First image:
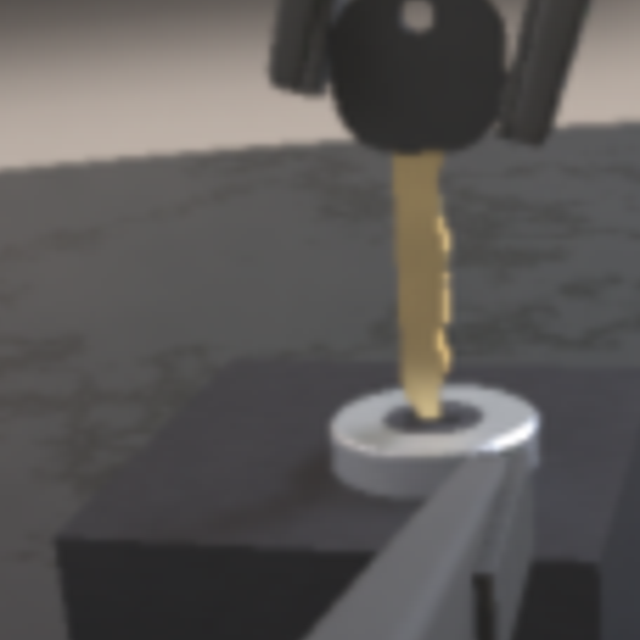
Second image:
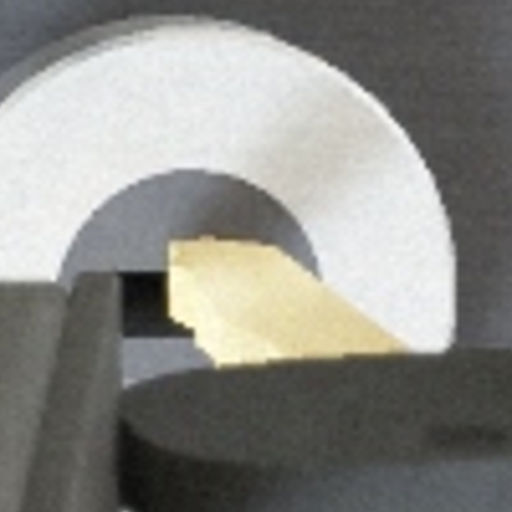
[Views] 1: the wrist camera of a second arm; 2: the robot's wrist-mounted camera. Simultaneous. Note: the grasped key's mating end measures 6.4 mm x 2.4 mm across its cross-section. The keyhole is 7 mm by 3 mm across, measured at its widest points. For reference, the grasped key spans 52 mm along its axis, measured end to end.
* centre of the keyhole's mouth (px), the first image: (433, 417)
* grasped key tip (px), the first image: (432, 414)
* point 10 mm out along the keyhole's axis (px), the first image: (430, 339)
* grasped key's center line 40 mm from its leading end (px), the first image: (419, 86)
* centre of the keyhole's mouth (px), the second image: (189, 305)
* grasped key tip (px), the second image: (190, 265)
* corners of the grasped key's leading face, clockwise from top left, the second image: (168, 241), (210, 238), (212, 290), (169, 293)
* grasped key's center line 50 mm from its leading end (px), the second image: (463, 495)
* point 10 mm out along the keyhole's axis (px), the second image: (232, 342)
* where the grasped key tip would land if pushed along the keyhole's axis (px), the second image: (185, 262)
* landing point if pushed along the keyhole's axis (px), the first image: (432, 423)
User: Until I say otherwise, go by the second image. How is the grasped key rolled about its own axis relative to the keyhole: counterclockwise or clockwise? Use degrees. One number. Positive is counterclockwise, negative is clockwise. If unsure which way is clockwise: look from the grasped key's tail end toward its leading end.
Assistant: 5
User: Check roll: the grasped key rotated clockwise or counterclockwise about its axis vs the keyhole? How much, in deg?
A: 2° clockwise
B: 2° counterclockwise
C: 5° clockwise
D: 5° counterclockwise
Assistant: D
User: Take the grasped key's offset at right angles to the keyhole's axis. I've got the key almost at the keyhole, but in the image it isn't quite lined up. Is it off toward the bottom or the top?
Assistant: top
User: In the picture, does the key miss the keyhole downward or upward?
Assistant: It misses upward in the picture.
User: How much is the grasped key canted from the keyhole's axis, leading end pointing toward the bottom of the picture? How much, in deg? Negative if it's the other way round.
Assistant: 0
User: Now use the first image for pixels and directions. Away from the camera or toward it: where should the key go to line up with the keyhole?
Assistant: Away from it
